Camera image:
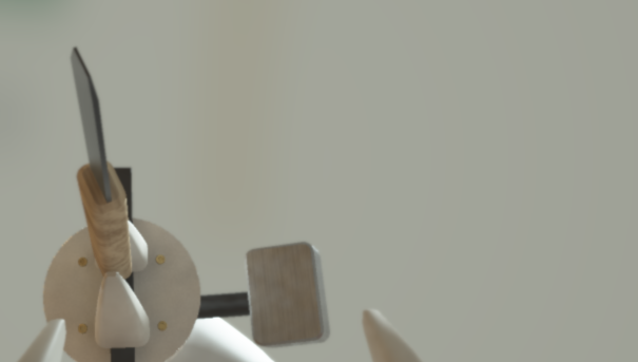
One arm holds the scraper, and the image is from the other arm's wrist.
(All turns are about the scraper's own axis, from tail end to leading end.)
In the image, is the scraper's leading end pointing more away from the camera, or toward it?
Toward

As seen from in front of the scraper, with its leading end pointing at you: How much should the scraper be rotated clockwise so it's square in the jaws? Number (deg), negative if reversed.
23

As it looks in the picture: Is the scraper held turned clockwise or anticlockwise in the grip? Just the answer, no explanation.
Anticlockwise

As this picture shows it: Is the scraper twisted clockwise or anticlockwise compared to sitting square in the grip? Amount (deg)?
Anticlockwise, 23°

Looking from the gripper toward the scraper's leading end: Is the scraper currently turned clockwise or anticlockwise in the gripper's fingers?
Clockwise
